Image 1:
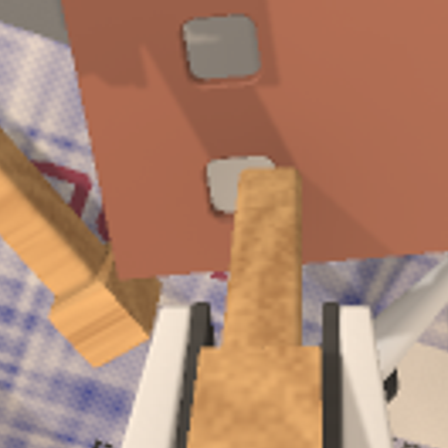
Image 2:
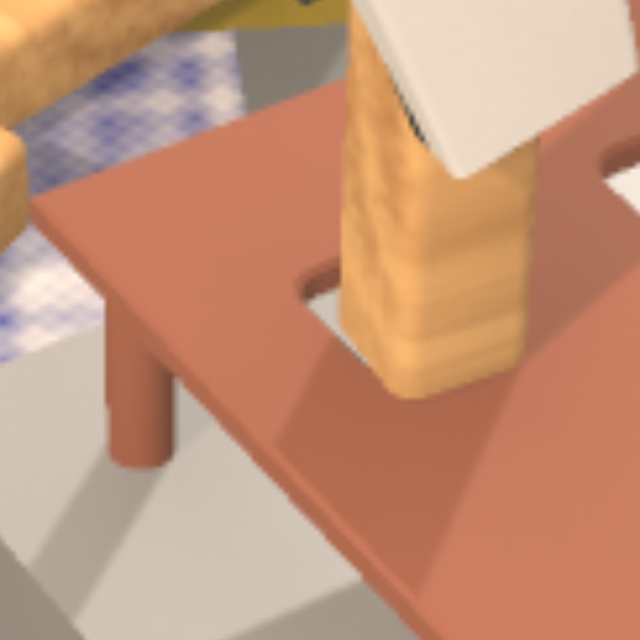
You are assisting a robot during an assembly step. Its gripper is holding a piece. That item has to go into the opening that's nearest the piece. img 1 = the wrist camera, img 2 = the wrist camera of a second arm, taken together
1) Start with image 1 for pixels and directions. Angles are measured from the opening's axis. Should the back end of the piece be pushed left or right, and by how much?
Left, 2°

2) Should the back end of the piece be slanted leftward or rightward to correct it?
It should be slanted leftward.

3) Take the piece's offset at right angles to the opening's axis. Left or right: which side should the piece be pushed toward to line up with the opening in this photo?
left

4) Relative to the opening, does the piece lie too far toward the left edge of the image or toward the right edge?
It lies too far toward the right edge.

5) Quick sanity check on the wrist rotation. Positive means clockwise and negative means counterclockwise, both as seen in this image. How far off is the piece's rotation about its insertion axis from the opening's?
6°

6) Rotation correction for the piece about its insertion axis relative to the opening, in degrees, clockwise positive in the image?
-6
